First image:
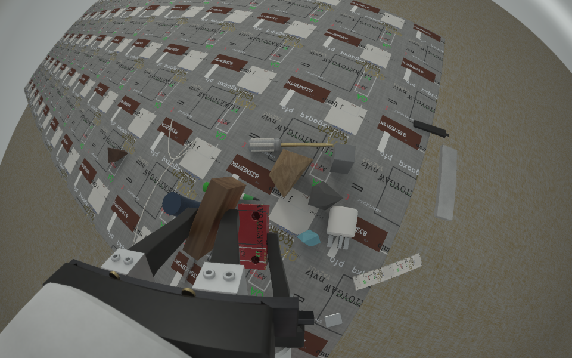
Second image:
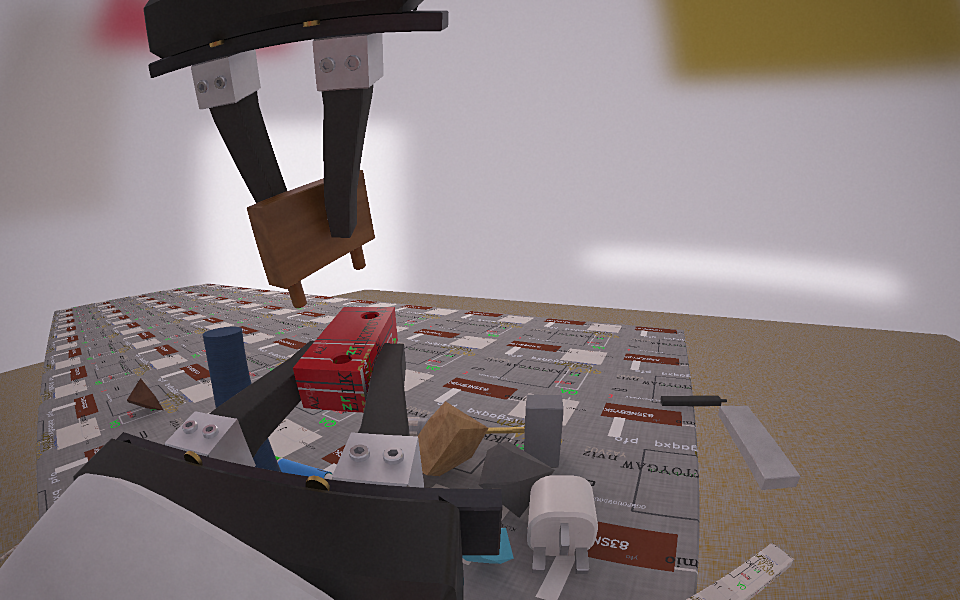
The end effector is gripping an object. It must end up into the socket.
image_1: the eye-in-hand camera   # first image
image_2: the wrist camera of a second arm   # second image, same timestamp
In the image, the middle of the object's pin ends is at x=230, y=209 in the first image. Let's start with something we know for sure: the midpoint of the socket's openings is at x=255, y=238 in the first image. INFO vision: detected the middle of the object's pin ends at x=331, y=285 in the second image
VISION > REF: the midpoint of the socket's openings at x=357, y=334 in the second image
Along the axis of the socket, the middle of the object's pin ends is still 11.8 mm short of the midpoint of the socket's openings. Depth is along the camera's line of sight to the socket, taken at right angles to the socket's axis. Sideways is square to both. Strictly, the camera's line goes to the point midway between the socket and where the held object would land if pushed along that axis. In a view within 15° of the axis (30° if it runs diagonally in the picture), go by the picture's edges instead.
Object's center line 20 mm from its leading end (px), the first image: x=219, y=214
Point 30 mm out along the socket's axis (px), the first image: x=246, y=245
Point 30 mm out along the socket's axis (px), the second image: x=347, y=256
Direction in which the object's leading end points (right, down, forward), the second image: [0.08, 0.87, 0.49]
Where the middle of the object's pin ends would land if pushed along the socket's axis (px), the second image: x=335, y=310
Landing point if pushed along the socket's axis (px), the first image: x=234, y=209
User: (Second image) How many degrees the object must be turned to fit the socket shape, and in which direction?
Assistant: 28° counterclockwise
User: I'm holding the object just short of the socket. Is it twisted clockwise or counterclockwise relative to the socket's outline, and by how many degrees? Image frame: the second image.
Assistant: Clockwise, 28 degrees.
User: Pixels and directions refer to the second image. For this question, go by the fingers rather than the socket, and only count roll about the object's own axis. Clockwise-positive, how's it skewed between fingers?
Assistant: +27°
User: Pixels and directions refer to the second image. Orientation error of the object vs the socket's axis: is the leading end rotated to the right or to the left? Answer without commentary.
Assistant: Right
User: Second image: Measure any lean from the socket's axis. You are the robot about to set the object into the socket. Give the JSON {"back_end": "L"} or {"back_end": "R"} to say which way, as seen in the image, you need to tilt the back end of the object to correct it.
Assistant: {"back_end": "R"}
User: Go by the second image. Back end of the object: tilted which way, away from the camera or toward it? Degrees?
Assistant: Toward the camera, 6°
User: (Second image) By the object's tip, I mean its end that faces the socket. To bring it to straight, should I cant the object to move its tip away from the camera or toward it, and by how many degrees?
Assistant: Tip toward the camera, 6°
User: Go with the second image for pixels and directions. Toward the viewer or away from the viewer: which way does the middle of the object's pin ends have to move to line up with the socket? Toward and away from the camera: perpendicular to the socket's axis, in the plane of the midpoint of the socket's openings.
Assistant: Toward
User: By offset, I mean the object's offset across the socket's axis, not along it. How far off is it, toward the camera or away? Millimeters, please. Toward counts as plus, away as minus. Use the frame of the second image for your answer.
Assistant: -28 mm
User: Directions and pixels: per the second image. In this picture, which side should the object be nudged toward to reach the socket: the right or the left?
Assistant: It should be nudged toward the right.
